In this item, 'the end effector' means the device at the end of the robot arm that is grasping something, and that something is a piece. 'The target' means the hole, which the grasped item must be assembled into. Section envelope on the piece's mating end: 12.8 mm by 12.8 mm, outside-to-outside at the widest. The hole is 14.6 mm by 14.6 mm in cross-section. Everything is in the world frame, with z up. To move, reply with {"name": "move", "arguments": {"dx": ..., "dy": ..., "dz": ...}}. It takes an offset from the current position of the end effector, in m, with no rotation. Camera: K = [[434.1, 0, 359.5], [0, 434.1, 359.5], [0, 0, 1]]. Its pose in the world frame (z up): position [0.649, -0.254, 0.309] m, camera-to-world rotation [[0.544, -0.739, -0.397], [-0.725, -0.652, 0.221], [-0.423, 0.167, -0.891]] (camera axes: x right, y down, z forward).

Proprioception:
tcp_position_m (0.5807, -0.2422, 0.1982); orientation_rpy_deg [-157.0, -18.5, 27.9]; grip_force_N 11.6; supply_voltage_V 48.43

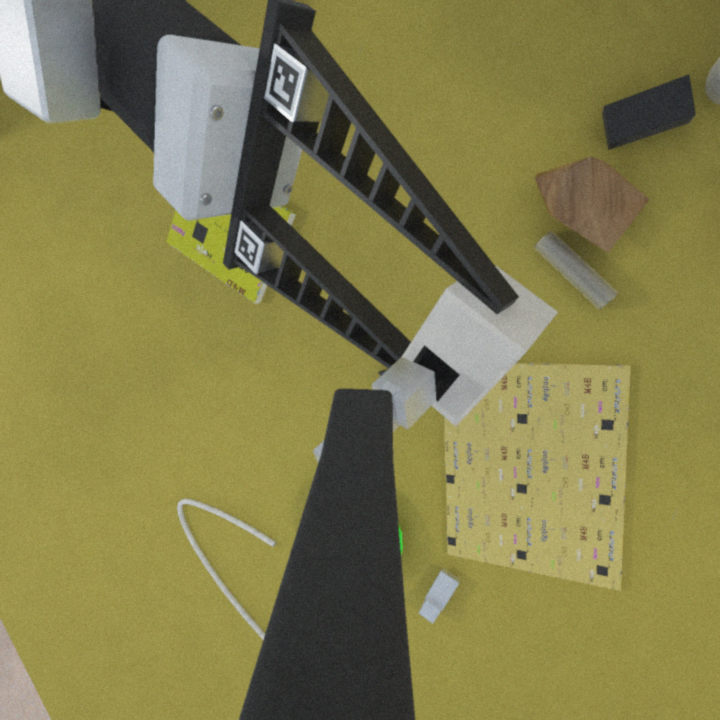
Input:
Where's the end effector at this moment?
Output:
(0.5807, -0.2422, 0.1982)
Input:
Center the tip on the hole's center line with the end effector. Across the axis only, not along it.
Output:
{"name": "move", "arguments": {"dx": 0.0021, "dy": -0.0019, "dz": 0.0008}}
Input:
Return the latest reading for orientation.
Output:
[-157.0, -18.5, 27.9]
